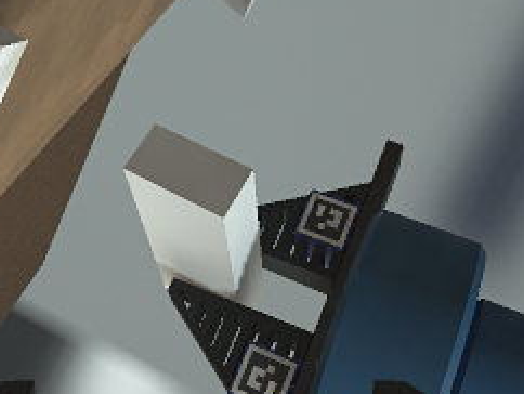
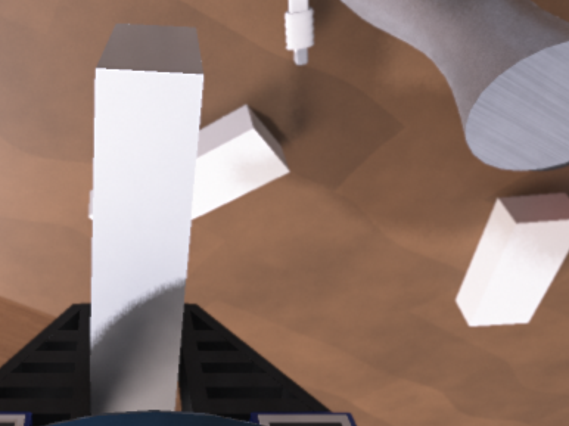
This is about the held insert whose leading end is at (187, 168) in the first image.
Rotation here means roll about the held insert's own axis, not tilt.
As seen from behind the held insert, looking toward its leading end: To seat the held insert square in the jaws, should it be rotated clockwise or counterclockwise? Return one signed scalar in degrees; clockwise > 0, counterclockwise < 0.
5.9
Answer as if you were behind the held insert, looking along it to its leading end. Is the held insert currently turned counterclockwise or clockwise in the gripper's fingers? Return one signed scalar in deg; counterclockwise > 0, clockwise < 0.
5.9
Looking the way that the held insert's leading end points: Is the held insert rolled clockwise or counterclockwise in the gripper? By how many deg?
5.9° counterclockwise
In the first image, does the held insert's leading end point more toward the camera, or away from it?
toward
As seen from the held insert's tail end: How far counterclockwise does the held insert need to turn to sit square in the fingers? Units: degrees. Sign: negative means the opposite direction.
-5.9
